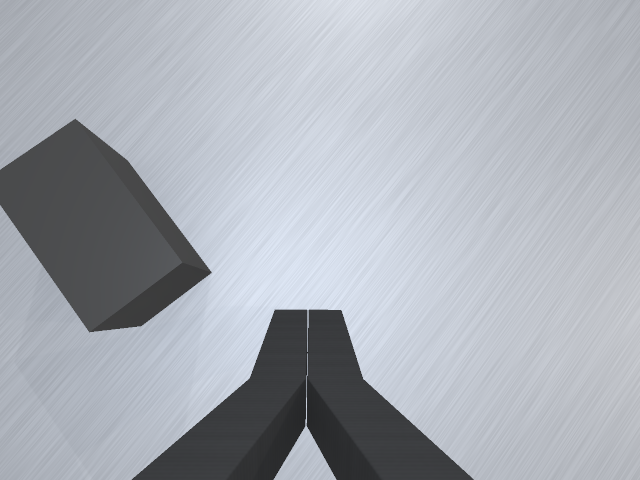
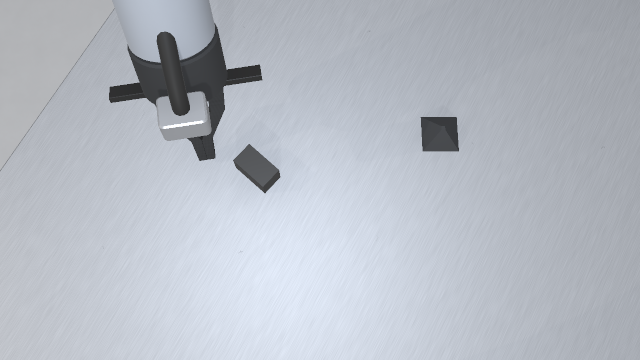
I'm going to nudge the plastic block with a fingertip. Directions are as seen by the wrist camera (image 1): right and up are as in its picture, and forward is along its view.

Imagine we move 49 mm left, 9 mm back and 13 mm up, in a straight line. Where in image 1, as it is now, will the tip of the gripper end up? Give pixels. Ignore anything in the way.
[76, 277]

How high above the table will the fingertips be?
19 mm

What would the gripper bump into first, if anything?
The plastic block
